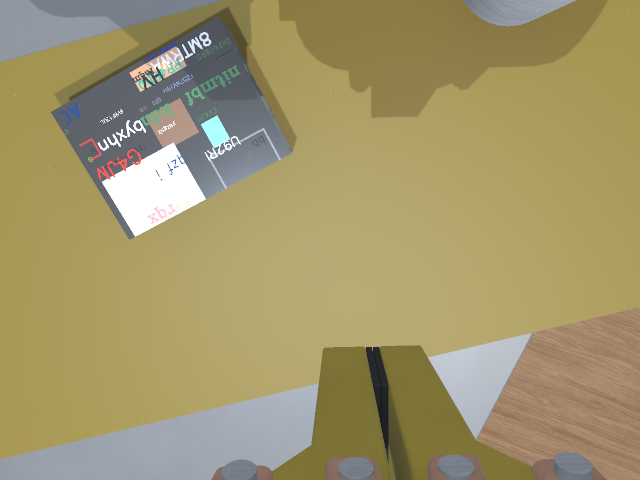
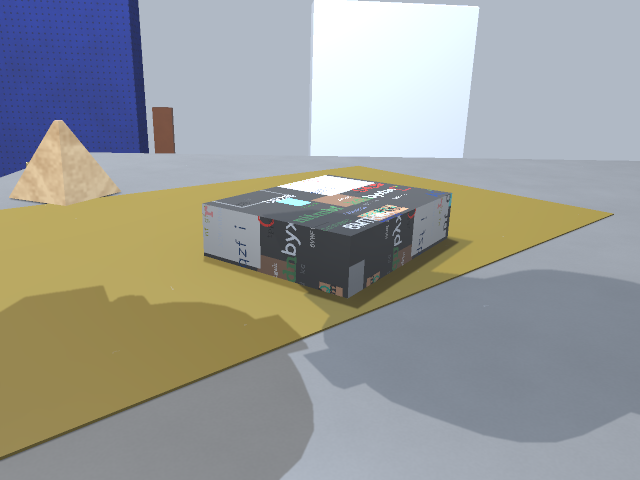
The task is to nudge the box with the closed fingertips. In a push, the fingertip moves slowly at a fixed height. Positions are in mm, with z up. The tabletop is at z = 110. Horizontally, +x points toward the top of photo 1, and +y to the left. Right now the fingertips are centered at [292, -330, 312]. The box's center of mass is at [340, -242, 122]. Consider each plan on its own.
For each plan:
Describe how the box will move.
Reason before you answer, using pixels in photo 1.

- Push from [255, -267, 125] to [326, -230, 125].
Center of mass: [177, 132]
Path: [228, 286] to [155, 160]
Looking along the push, its line passes 18 mm left of the center of mass.
Pushing on the left turns it clockwise.
Answer: It slides, and turns clockwise by about 30° (seen from above).

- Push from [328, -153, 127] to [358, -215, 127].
Center of mass: [177, 132]
Path: [10, 157] to [122, 99]
Looking along the push, its line passes 27 mm left of the center of mass.
Pushing on the left turns it clockwise.
Answer: It slides, and turns clockwise by about 25° (seen from above).

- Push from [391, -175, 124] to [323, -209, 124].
Center of mass: [177, 132]
Path: [40, 31] to [117, 166]
Looking along the push, its line passes 38 mm right of the center of mass.
Pushing on the right turns it counterclockwise.
Answer: It slides, and turns counterclockwise by about 35° (seen from above).

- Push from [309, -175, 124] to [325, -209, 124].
Center of mass: [177, 132]
Path: [57, 191] to [117, 162]
The line of the push goes through the center of mass.
That leaves almost no lever to turn it.
Answer: It slides along with almost no turn.

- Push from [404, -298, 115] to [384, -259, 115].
Center of mass: [177, 132]
Path: [281, 8] to [208, 49]
Looking along the push, its line passes 31 mm right of the center of mass.
Pushing on the right turns it counterclockwise.
Answer: It slides, and turns counterclockwise by about 15° (seen from above).

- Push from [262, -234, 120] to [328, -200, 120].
Center of mass: [177, 132]
Path: [171, 271] to [103, 156]
Looking along the push, its line passes 43 mm left of the center of mass.
Pushing on the left turns it clockwise.
Answer: It slides, and turns clockwise by about 40° (seen from above).

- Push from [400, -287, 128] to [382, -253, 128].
Center of mass: [177, 132]
Path: [256, 12] to [192, 49]
Looking along the push, its line passes 32 mm right of the center of mass.
Pushing on the right turns it counterclockwise.
Answer: It slides, and turns counterclockwise by about 15° (seen from above).

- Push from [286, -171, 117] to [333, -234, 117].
Center of mass: [177, 132]
Path: [61, 230] to [166, 146]
Looking along the push, its line passes 1 mm right of the center of mass.
That leaves almost no lever to turn it.
Answer: It slides along with almost no turn.
